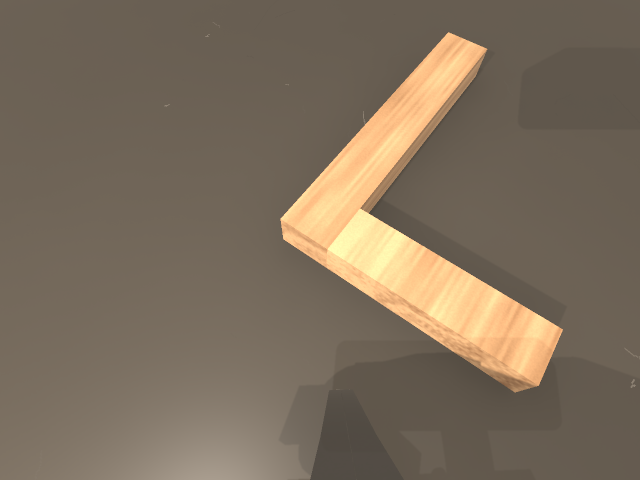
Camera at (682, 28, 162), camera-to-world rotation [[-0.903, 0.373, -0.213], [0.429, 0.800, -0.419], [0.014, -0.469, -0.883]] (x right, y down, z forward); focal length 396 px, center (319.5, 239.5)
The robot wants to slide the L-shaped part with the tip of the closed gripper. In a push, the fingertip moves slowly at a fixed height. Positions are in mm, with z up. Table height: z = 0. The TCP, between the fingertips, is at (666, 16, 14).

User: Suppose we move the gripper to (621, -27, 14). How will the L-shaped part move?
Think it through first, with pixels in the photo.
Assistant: The push goes from (340, 393) to (390, 245).
In the photo, it goes mostly up.
The center of mass is at (407, 186). Projected to the push's height, it's at (409, 179).
The push's line passes through the center of mass.
Pushing up, through the center of mass, slides it with almost no turn.
Answer: It slides along with almost no turn.
